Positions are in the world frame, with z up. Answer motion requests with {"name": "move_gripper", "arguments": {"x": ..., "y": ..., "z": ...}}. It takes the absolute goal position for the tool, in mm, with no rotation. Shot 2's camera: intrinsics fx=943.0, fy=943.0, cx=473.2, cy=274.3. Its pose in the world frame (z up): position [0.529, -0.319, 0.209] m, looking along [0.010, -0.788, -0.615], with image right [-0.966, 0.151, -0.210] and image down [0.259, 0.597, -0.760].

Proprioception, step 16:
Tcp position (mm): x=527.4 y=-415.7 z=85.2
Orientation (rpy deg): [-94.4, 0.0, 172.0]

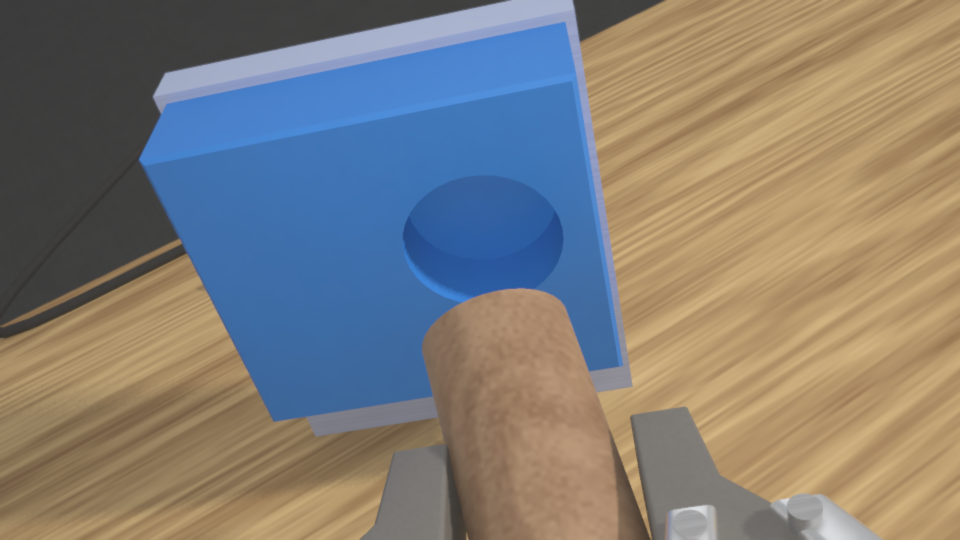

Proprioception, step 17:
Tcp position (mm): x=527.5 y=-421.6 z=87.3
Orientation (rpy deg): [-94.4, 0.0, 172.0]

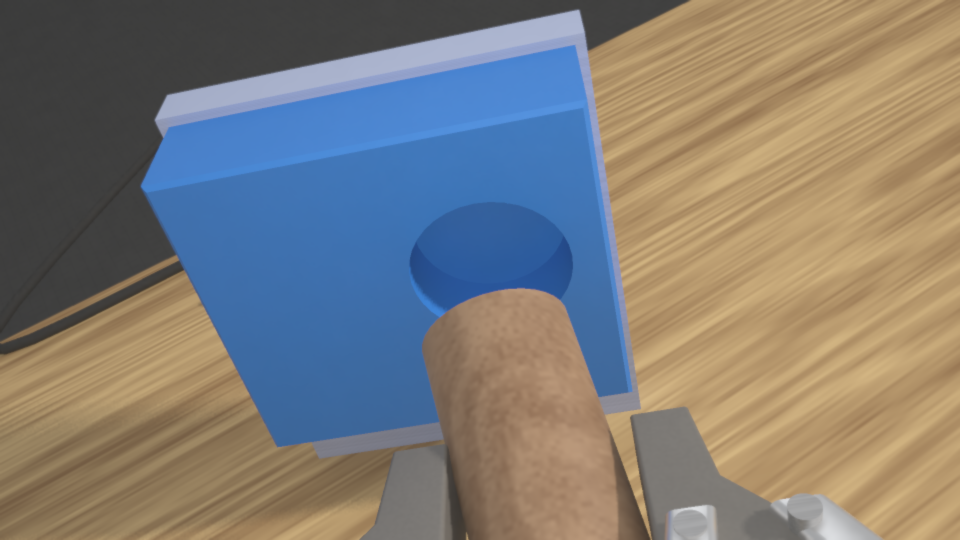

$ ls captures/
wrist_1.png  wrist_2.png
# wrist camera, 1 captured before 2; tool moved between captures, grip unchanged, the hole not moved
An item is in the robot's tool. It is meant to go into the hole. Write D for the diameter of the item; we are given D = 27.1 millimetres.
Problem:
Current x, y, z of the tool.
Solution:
x=527.5 y=-421.6 z=87.3
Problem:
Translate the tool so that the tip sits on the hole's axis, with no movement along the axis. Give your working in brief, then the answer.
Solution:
Now at x=527.5 y=-421.6 z=87.3
Move by x=-0.5 y=0.1 z=4.9
x: 527.5 - 0.5 = 527.0
y: -421.6 + 0.1 = -421.5
z: 87.3 + 4.9 = 92.2
=> {"name": "move_gripper", "arguments": {"x": 527.0, "y": -421.5, "z": 92.2}}
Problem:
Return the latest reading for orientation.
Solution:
[-94.4, 0.0, 172.0]
